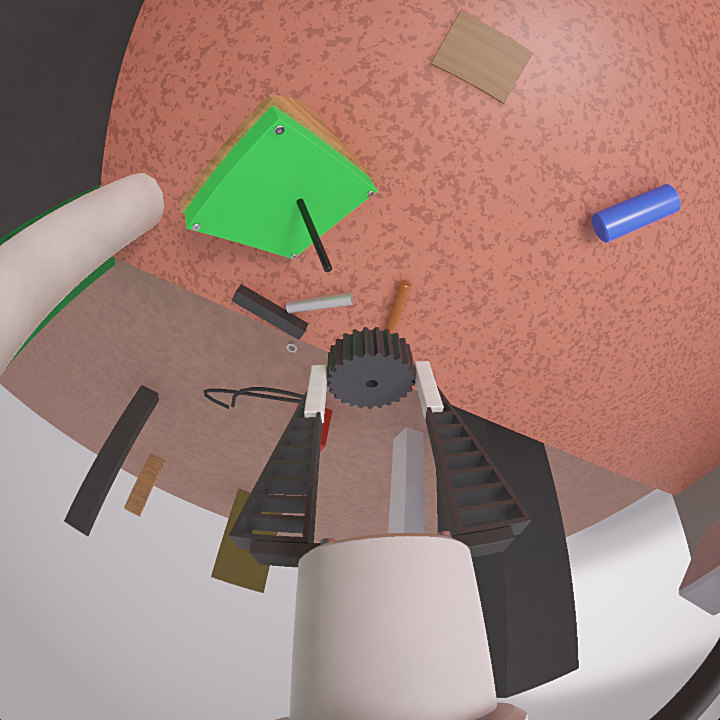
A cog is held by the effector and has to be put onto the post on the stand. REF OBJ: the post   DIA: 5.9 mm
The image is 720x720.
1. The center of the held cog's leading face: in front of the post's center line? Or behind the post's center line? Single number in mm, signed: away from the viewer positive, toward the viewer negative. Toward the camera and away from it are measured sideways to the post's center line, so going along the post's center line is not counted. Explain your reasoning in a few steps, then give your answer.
Leading end at (369, 358), post at (328, 270)
Gap along the axis ≈ 65.4 mm
Pushed straight on, it lands at (332, 268)
Its miss has a component of 0.0 px toward the viewer
Scale that way ≈ 0.73 px/mm
Offset = 0.0 / 0.73 = 0.0 mm
Final answer: 0.0
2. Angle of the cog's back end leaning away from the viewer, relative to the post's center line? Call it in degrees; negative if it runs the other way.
-32
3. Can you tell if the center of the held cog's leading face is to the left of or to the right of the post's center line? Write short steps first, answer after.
Leading end at (369, 358), post at (328, 270)
Gap along the axis ≈ 65.4 mm
Pushed straight on, it lands at (332, 268)
Its miss has a component of 3.9 px to the right
Scale that way ≈ 1.51 px/mm
Offset = 3.9 / 1.51 = 2.6 mm
Final answer: right
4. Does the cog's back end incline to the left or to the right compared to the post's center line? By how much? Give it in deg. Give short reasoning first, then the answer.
Leading end at (369, 358)
10 mm back along its center line: (370, 370)
If it were straight, that would be at (376, 373)
The difference has a component of 4.2 px to the left
At about 1.71 px/mm, that's 4.2 / 1.71 = 2.5 mm
Its back end leans asin(2.5 / 10) = 14° that way, so its leading end points to the right
Final answer: left, 14°
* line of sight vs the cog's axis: 48°
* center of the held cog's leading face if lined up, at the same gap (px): (365, 359)
